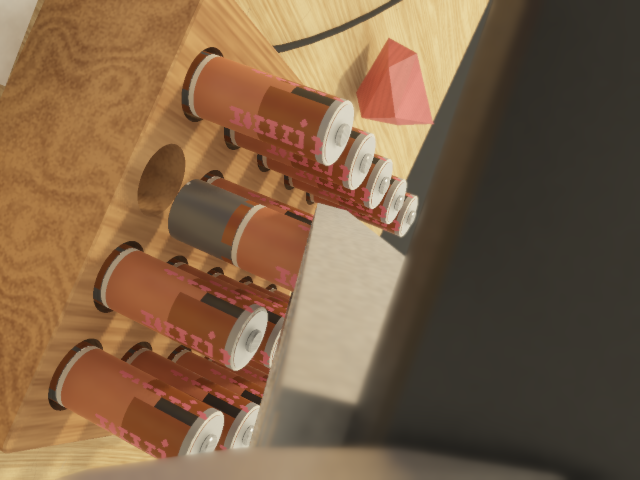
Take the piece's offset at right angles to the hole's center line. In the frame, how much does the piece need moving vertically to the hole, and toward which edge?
3.7 mm, toward the top edge
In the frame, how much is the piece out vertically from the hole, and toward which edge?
3.7 mm, toward the bottom edge
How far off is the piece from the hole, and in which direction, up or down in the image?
3.7 mm down
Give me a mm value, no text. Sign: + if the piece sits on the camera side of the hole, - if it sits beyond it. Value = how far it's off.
-1.5
